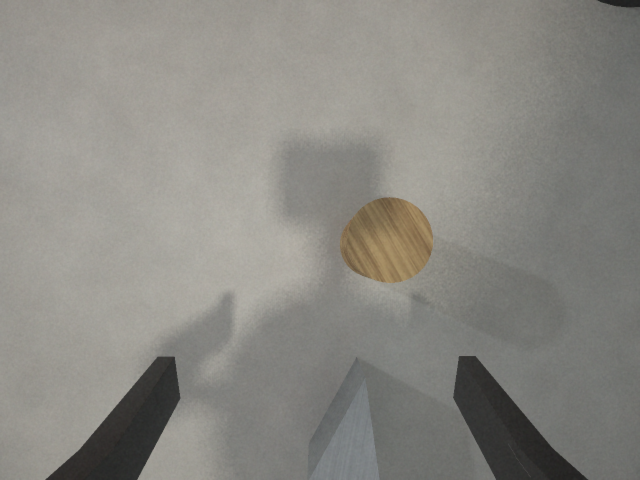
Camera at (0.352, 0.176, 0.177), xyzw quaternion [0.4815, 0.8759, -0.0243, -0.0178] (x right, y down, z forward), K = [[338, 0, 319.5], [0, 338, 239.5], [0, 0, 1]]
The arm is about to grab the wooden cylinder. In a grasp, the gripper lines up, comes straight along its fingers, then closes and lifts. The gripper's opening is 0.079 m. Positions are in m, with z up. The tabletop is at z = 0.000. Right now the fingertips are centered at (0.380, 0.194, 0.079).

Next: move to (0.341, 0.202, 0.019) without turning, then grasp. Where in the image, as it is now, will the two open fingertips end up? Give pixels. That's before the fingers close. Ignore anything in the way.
(291, 269) and (461, 269)

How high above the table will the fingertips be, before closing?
0.019 m

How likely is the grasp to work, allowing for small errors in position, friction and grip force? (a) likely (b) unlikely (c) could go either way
c
